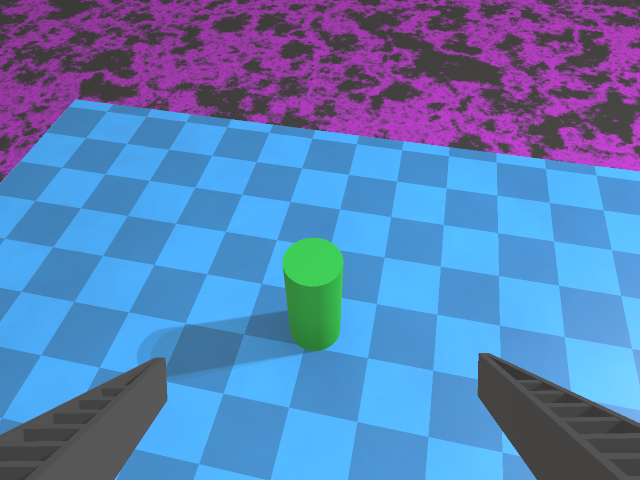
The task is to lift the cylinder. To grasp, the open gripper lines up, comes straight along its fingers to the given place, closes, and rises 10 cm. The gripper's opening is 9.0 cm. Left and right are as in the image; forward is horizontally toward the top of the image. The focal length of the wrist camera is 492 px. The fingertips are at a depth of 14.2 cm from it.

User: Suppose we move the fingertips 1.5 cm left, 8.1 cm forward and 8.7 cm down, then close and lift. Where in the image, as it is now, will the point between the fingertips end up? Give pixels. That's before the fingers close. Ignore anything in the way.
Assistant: [294, 300]

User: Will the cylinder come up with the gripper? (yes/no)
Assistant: yes
